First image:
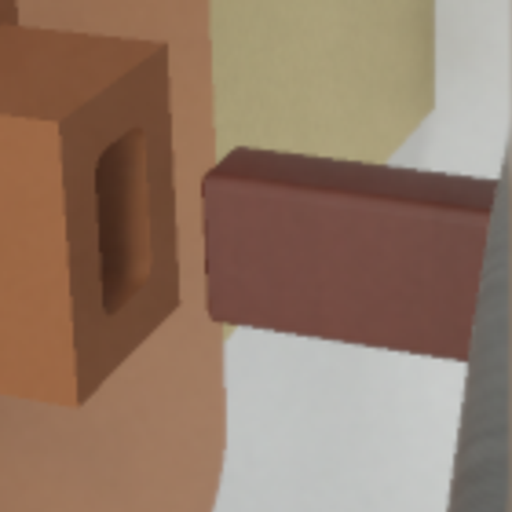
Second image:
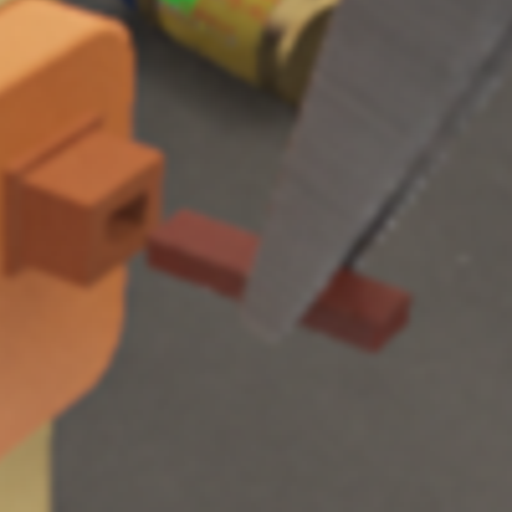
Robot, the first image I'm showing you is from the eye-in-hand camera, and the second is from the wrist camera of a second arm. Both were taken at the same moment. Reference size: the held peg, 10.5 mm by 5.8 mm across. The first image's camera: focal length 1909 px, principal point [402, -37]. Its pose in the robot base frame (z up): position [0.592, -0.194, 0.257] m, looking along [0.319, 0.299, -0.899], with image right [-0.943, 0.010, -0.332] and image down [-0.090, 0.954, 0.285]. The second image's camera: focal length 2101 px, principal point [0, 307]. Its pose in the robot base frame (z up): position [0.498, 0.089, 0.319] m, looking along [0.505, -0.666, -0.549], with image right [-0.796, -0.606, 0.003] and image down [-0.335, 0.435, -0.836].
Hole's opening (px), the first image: [124, 220]
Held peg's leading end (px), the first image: [221, 232]
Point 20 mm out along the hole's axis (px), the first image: [413, 263]
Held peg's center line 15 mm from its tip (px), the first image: [442, 265]
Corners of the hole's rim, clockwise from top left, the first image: [93, 158], [143, 118], [152, 277], [104, 324]
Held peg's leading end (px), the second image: [163, 237]
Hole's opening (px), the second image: [125, 221]
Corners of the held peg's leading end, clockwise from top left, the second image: [145, 234], [183, 206], [181, 239], [143, 268]
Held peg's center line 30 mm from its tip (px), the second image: [339, 303]
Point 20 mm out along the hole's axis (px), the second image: [238, 264]
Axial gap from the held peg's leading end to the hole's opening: 6.9 mm
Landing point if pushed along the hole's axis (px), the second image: [125, 222]
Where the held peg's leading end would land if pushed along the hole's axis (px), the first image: [125, 218]
